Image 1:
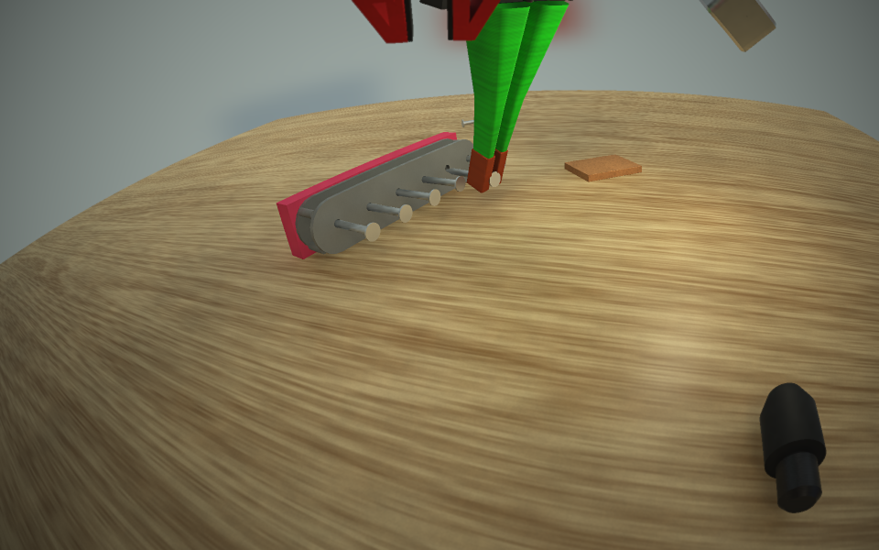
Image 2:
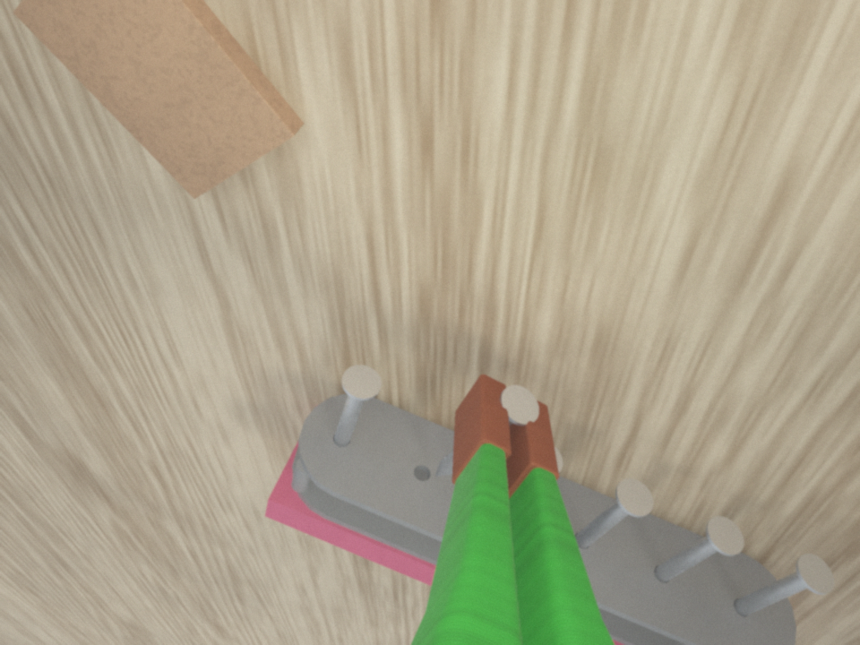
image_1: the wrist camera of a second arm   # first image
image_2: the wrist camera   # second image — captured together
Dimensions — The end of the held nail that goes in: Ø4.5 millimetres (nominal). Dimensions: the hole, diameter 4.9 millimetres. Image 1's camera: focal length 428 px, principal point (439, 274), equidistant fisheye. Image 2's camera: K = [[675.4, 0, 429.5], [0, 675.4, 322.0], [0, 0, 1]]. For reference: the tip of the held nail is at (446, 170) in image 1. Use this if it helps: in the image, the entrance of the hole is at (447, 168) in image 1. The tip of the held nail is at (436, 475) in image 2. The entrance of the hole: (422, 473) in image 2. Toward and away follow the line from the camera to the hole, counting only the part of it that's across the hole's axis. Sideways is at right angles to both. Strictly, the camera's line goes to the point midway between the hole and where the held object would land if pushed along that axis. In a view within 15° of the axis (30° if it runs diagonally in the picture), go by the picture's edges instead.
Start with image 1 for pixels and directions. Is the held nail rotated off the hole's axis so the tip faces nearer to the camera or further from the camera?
further

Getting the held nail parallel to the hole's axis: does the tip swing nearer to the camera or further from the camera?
nearer

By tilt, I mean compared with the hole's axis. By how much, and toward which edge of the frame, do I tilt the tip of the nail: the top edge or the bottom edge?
3° toward the bottom edge

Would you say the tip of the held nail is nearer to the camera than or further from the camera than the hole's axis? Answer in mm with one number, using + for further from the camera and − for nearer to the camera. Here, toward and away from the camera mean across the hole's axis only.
-3.6
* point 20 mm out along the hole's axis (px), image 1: (469, 170)
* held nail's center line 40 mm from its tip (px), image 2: (505, 416)
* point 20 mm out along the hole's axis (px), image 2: (441, 440)
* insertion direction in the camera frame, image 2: [-0.26, 0.60, 0.76]
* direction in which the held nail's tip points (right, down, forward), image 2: [-0.41, 0.52, 0.75]
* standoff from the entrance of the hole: 1.9 mm
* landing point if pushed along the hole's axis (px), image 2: (434, 478)
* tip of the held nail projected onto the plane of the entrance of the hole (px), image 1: (443, 169)
